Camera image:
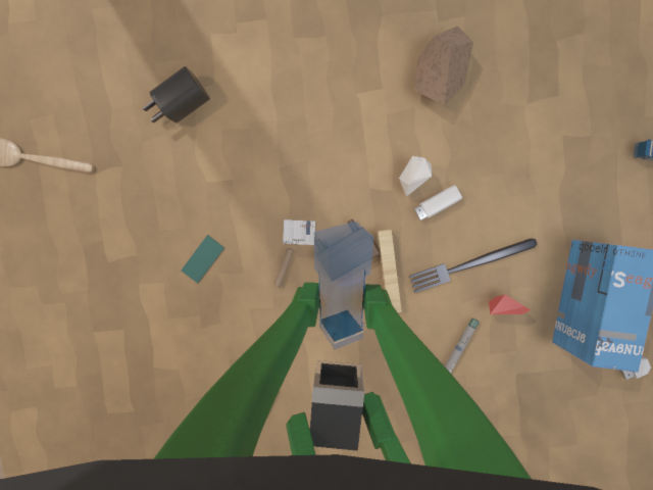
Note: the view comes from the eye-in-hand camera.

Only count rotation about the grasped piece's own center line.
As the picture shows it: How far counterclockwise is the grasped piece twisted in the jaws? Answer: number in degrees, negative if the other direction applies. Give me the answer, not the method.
29
